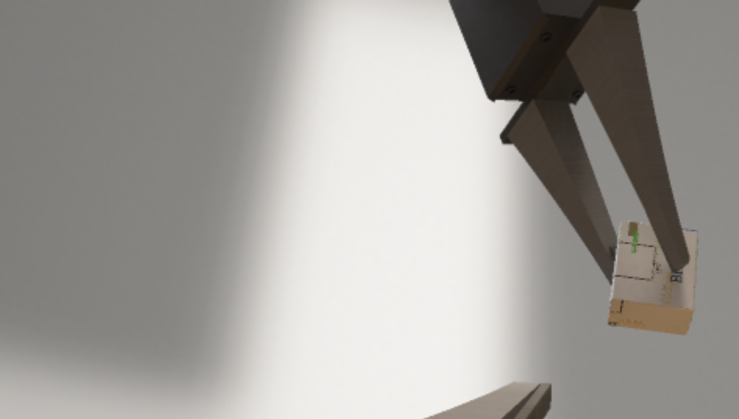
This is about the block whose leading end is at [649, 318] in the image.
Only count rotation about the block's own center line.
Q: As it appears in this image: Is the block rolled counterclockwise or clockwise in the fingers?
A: counterclockwise
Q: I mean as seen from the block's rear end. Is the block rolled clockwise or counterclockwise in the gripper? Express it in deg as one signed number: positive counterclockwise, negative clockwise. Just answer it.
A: -27.1
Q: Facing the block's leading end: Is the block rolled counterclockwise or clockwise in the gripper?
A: counterclockwise
